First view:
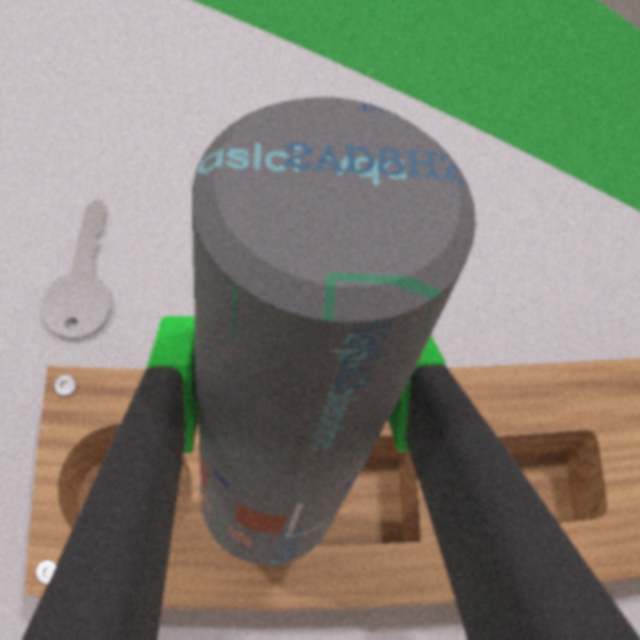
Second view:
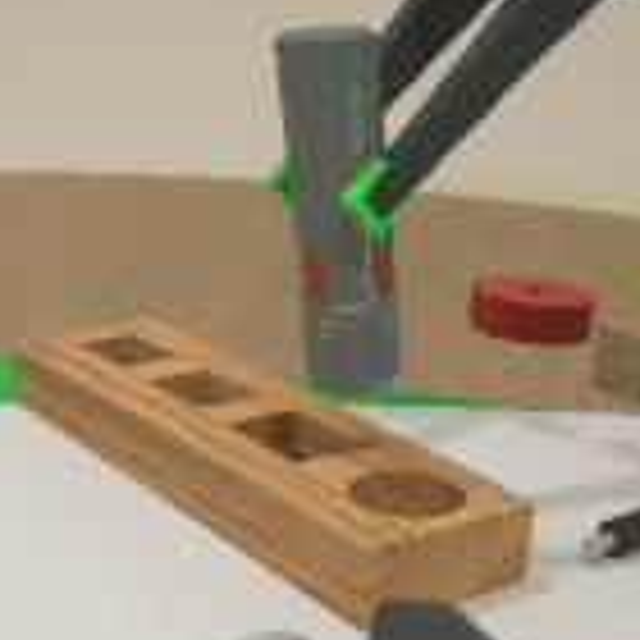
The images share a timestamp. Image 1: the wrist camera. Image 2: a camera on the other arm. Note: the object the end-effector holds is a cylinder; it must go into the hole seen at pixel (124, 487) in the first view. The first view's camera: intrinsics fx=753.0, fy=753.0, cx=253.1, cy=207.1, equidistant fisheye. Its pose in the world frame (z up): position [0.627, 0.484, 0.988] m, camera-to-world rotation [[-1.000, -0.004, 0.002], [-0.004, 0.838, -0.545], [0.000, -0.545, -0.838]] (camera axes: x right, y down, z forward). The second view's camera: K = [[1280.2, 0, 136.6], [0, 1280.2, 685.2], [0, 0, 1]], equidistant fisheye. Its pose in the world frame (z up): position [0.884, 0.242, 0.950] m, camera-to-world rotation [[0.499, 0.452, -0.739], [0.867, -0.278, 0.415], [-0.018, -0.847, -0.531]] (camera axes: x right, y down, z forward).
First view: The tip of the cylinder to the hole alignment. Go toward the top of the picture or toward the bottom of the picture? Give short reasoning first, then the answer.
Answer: Tip at (267,504), hole at (124,487)
Gap along the axis ≈ 20.8 mm
Pushed straight in, it lands at (265,520)
Its miss has a component of 30.1 px toward the bottom of the picture
Scale that way ≈ 4.3 px/mm
Offset = 30.1 / 4.3 = 7.0 mm
So: up
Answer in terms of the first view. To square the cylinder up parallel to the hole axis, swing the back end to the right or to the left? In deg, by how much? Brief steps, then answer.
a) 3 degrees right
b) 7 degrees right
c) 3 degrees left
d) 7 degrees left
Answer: Tip at (267,504)
50 mm back along its center line: (291,401)
If it were straight, that would be at (273,437)
The difference has a component of 18.6 px to the right
At about 7.38 px/mm, that's 18.6 / 7.38 = 2.5 mm
Its back end leans asin(2.5 / 50) = 3° that way, so its tip points to the left
So: c
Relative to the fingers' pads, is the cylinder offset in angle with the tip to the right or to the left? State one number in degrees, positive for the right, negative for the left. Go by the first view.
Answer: -3
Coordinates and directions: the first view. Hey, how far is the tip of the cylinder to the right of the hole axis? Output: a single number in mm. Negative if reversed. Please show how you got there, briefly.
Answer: Tip at (267,504), hole at (124,487)
Gap along the axis ≈ 20.8 mm
Pushed straight in, it lands at (265,520)
Its miss has a component of 142.8 px to the right
Scale that way ≈ 4.47 px/mm
Offset = 142.8 / 4.47 = 31.9 mm
So: 31.9
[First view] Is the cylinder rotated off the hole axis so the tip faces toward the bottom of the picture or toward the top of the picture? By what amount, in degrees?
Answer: 6 degrees down
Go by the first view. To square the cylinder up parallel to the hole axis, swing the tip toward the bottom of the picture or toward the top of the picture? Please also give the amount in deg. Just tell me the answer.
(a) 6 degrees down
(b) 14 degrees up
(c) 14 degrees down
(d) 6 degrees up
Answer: d
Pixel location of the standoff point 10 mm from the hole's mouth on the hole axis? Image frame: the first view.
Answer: (116,478)
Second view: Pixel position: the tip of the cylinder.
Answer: (354,379)
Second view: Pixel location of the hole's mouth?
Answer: (406,493)
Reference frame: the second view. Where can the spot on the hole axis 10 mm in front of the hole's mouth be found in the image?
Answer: (409,457)
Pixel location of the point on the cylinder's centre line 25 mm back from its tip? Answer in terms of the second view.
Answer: (348,291)
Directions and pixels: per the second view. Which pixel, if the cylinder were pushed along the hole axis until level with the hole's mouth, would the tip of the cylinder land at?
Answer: (350,449)
